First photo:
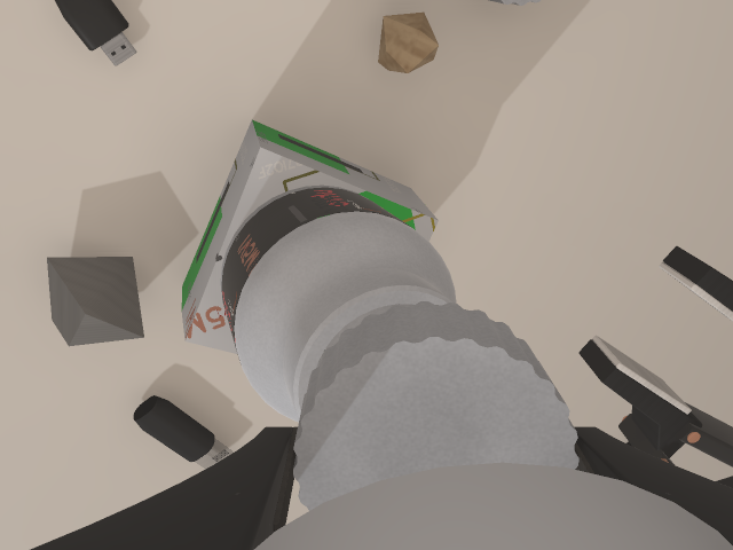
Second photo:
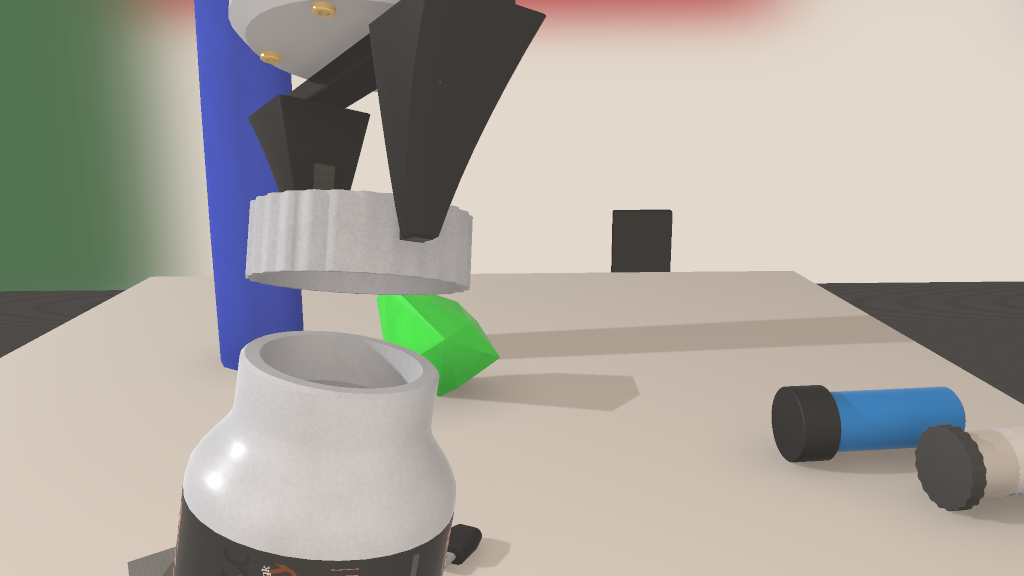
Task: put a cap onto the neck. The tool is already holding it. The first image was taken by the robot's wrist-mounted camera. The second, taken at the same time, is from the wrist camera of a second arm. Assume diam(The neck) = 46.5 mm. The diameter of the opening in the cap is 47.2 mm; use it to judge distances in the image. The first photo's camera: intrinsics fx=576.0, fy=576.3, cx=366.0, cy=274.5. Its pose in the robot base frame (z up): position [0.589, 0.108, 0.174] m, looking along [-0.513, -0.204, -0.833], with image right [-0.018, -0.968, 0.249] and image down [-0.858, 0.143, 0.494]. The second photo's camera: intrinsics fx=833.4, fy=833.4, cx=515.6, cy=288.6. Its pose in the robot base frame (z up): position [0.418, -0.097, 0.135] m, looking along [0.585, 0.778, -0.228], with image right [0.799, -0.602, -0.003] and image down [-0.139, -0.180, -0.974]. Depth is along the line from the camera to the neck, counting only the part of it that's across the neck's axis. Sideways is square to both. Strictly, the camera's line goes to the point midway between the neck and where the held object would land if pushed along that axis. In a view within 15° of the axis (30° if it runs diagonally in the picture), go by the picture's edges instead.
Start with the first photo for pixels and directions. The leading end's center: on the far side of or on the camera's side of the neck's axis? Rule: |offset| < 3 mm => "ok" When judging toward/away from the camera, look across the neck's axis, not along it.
ok

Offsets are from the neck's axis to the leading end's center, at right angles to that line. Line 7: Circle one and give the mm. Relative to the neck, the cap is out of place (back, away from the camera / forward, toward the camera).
Forward, toward the camera, 0.9 mm

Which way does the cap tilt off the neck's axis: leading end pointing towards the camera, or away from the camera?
Away

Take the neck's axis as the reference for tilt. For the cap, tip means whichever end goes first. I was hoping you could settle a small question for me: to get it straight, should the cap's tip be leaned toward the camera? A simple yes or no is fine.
Yes

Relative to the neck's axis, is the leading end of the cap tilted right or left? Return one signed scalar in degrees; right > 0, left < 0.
14
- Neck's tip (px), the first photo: (390, 378)
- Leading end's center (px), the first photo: (426, 416)
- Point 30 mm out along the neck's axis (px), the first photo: (448, 456)
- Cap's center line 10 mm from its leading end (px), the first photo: (431, 445)
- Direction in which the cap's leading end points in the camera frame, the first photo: [0.00, -0.31, 0.95]
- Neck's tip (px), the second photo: (342, 359)
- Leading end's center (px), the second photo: (360, 284)
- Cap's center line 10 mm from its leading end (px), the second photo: (362, 241)
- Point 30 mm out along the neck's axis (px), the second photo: (360, 235)
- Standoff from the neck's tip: 18.6 mm
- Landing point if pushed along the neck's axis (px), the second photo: (349, 360)
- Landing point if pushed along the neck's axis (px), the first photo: (393, 373)
